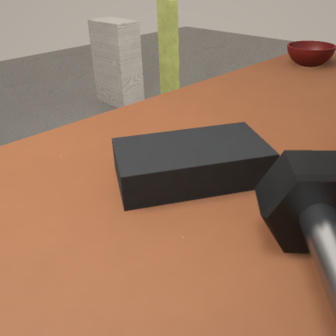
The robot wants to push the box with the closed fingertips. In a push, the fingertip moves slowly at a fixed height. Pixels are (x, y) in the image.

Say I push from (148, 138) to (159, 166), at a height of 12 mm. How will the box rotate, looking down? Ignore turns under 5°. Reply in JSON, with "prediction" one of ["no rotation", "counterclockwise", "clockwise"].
{"prediction": "counterclockwise"}
